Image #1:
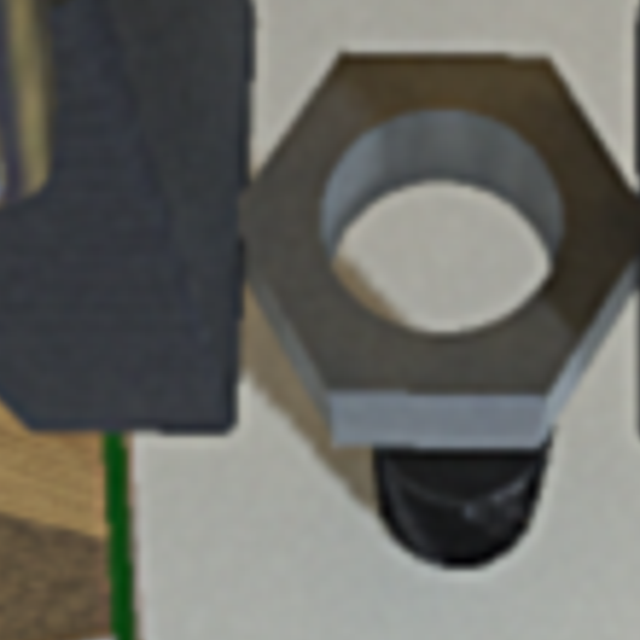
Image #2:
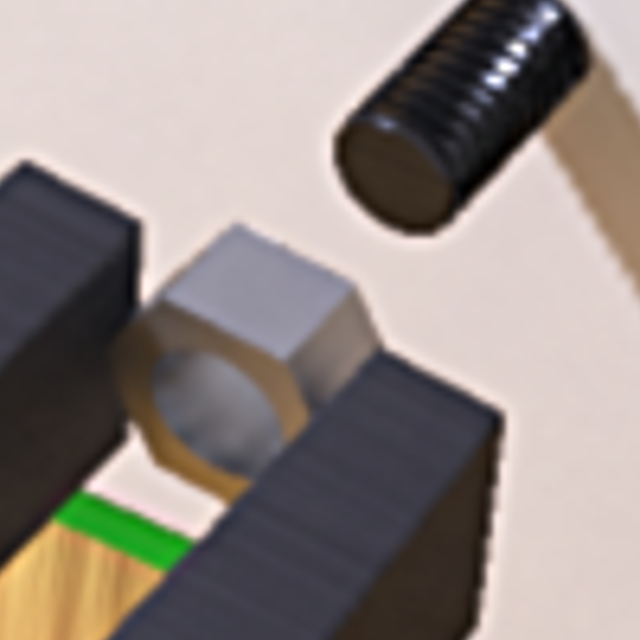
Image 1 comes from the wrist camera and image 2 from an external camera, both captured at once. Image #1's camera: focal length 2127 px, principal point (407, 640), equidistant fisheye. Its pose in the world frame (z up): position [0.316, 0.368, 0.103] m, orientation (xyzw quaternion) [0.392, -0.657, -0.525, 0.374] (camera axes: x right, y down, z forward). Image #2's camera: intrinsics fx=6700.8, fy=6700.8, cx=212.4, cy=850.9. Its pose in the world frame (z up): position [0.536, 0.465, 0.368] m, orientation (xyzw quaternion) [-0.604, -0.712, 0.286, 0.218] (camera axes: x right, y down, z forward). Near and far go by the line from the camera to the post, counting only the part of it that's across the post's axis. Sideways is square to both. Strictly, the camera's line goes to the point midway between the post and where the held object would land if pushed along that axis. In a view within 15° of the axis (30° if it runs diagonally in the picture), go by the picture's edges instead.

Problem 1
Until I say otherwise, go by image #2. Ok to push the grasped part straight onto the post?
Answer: Not yet. Move the grasped part 2.3 mm to the left and 1.9 mm nearer to the camera. Then push it straight on.
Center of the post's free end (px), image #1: (462, 416)
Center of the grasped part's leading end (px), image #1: (440, 284)
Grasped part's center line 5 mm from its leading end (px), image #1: (441, 246)
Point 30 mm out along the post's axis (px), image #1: (474, 208)
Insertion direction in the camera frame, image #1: [0.01, 0.17, 0.99]
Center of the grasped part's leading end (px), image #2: (291, 335)
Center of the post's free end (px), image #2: (390, 179)
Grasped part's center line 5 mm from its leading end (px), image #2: (248, 381)
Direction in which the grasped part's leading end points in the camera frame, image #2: [0.56, -0.63, 0.53]
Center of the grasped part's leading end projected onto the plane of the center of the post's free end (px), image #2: (403, 216)
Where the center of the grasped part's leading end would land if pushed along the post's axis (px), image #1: (439, 367)
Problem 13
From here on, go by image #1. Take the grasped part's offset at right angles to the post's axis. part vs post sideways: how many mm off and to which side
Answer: 1.3 mm, left
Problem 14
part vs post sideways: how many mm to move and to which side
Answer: 1.3 mm, right
